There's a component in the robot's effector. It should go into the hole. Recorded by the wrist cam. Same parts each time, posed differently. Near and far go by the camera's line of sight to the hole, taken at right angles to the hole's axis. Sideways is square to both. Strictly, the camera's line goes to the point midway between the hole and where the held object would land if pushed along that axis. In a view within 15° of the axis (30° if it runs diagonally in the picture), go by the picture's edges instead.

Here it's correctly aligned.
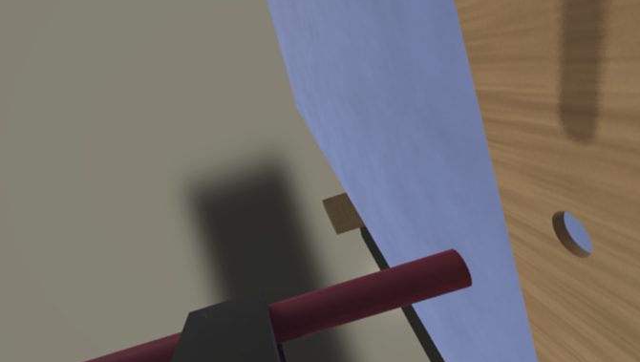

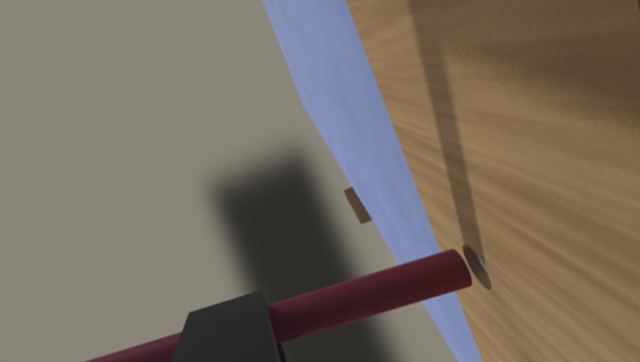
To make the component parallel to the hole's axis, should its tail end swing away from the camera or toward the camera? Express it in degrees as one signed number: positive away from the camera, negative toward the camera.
+4.6

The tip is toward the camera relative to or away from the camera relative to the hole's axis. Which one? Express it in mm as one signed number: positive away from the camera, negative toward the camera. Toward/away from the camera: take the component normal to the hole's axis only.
-2

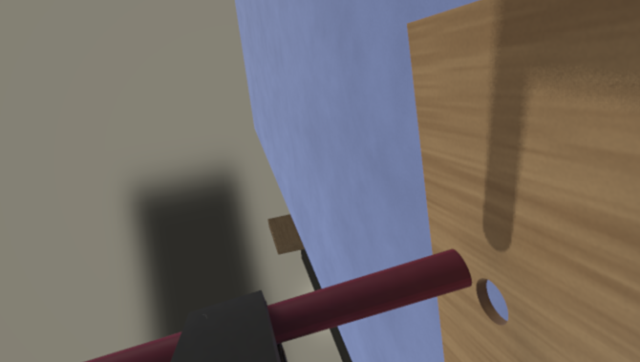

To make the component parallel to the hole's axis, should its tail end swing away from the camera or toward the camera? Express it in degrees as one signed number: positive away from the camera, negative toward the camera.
-9.2

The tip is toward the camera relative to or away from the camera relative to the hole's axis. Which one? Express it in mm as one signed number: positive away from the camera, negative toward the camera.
-7

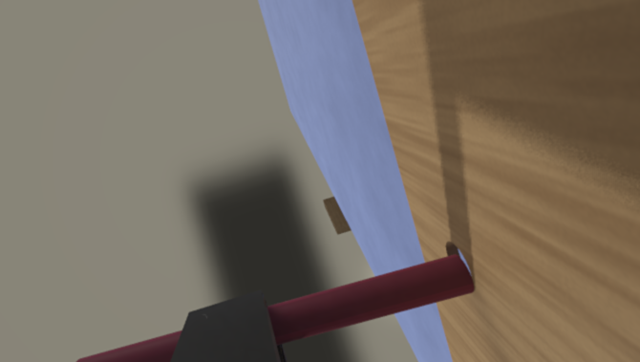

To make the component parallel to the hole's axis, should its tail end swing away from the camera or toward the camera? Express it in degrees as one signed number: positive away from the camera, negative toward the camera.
+0.7

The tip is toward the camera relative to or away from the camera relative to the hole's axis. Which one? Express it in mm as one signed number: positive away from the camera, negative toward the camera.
-1

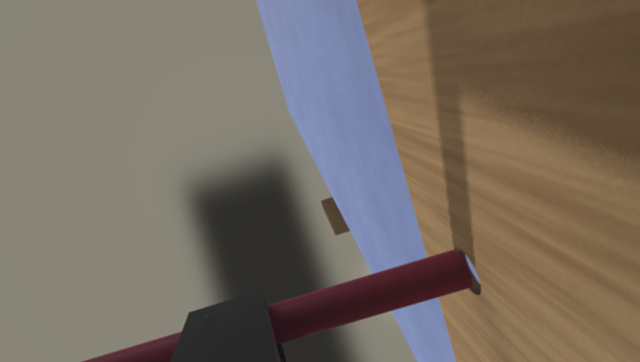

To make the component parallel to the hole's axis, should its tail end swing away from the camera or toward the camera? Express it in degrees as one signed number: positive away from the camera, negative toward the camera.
+0.2

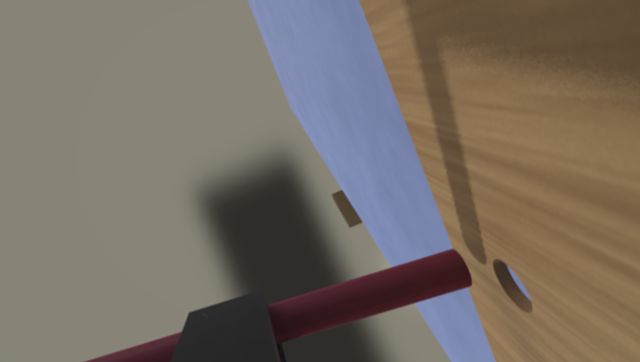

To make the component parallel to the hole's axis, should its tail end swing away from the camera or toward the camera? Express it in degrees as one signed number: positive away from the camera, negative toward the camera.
+3.3

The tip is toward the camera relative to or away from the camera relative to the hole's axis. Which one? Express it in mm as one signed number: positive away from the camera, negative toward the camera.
+10

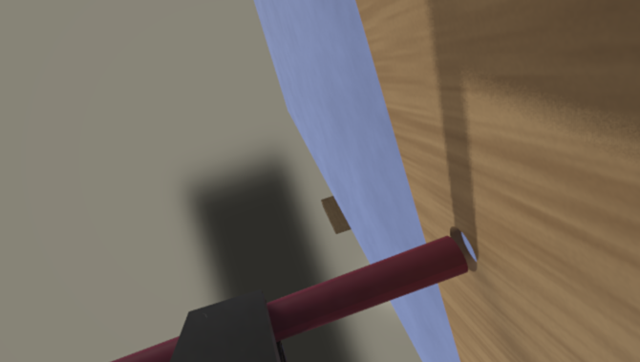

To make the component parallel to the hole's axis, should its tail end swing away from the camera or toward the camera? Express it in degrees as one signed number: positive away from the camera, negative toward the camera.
-1.4

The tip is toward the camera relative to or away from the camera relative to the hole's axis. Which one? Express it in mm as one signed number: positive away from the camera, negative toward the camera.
-2

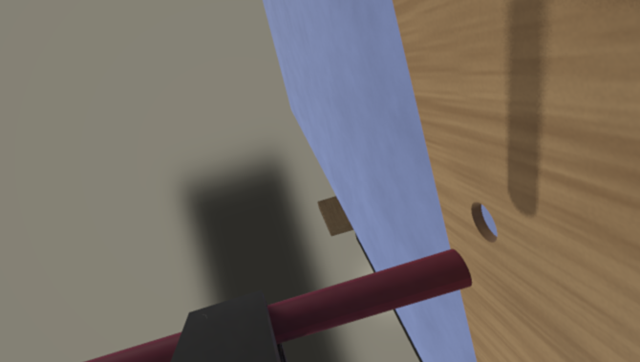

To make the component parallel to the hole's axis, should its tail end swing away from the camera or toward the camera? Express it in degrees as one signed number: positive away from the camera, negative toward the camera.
-0.8

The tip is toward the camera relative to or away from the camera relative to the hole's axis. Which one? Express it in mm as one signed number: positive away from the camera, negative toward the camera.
-10
